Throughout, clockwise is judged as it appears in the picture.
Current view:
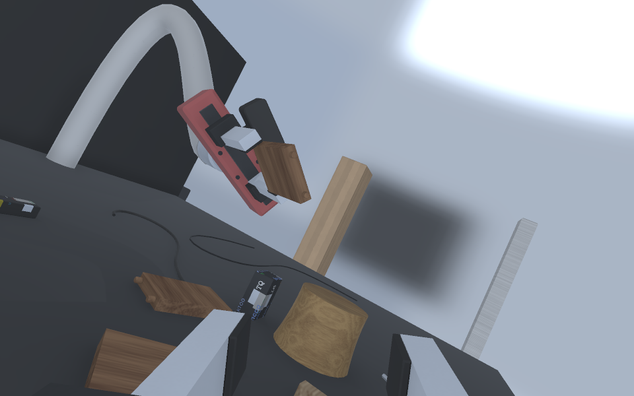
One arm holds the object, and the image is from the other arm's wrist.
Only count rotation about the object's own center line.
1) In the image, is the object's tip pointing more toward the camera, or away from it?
toward
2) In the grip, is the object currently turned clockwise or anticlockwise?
clockwise
